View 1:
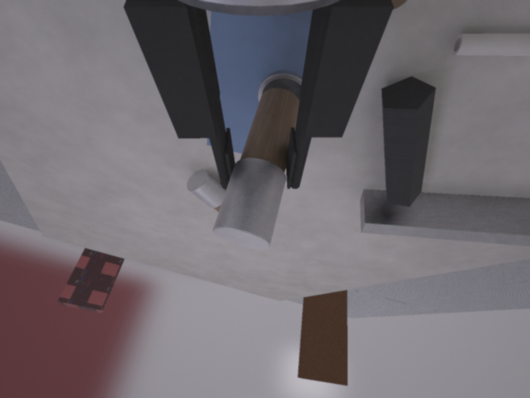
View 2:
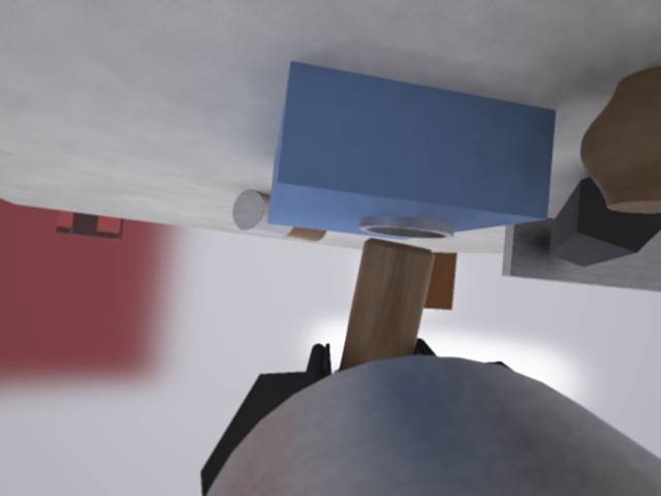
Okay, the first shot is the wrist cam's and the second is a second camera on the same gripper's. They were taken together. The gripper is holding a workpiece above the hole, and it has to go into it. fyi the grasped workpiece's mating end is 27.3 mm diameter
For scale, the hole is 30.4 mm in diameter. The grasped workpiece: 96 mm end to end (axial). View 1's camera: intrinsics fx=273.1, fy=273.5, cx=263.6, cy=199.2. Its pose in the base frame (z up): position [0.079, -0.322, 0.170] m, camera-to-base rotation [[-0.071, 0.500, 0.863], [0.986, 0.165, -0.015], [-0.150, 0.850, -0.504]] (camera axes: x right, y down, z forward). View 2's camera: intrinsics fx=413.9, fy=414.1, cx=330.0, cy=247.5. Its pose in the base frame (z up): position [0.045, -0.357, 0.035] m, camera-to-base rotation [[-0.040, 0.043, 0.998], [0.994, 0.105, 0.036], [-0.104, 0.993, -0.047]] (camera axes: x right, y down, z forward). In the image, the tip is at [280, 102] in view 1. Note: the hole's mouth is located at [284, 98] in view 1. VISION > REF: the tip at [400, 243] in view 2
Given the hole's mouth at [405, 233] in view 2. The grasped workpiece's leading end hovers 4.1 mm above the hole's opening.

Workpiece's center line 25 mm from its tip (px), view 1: [272, 132]
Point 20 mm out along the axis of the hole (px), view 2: [400, 285]

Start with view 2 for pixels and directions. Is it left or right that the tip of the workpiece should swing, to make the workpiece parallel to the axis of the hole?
Left

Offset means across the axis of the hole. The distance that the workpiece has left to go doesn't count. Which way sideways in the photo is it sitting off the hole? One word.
left

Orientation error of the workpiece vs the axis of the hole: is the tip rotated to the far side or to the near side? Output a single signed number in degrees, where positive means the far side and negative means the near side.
-5

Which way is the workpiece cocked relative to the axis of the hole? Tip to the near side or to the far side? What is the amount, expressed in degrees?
Near side, 5°
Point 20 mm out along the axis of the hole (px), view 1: [280, 119]
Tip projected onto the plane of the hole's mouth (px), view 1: [281, 98]
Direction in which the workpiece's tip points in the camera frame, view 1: [0.24, -0.88, 0.40]
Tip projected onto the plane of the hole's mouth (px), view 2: [401, 232]
